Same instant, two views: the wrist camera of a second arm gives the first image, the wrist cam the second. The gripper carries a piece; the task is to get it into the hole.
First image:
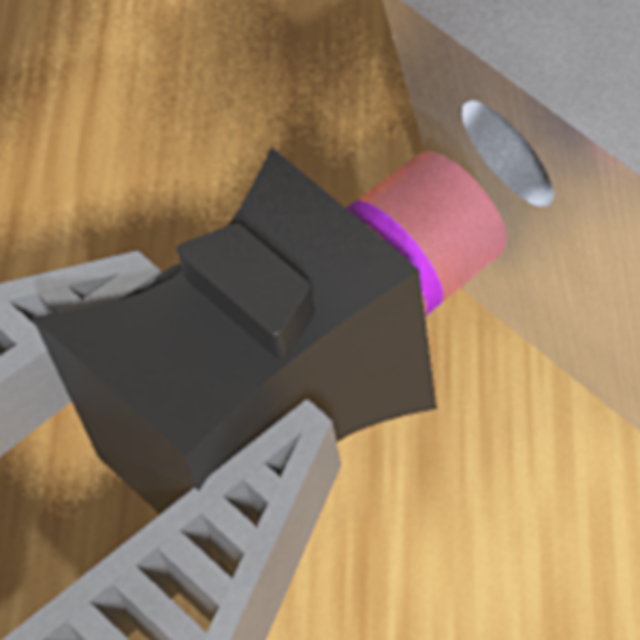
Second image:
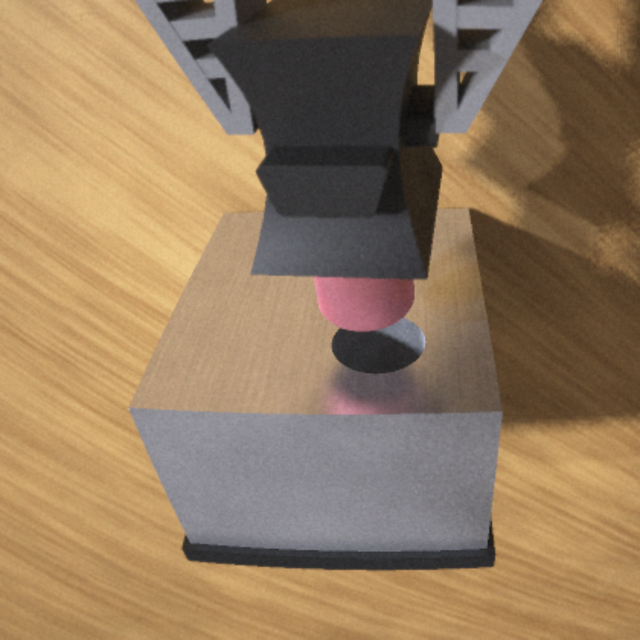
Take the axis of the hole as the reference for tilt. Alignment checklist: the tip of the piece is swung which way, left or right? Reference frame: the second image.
right

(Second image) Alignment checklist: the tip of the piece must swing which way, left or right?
left

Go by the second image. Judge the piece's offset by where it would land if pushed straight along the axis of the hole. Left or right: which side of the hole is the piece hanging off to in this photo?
left

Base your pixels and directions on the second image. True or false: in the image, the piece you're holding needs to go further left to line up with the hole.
False

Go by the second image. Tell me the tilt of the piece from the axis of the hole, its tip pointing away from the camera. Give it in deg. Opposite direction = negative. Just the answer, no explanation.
2
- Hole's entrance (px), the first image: (507, 154)
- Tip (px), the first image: (463, 202)
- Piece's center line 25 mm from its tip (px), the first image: (323, 311)
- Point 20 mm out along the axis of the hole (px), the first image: (399, 239)
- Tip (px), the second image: (366, 301)
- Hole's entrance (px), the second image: (378, 342)
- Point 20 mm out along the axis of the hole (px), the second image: (373, 255)
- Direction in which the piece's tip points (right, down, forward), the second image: [0.02, 0.83, 0.56]
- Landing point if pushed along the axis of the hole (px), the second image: (369, 342)
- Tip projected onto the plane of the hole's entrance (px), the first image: (515, 160)

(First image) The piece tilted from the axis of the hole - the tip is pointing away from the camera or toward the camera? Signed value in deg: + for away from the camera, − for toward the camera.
3

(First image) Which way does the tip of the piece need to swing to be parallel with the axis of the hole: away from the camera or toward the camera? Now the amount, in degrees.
3° toward
